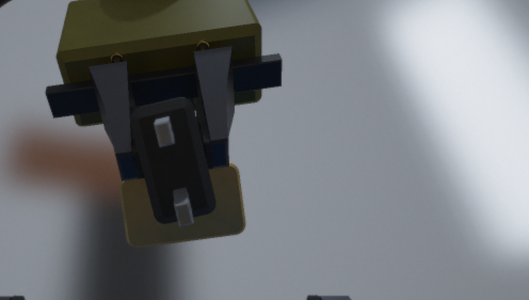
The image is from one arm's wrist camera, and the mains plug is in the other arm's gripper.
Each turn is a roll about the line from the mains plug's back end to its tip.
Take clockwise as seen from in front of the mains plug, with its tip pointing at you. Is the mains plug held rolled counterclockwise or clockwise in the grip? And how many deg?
counterclockwise, 6°

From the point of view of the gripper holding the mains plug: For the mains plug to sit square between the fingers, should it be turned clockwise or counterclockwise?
counterclockwise
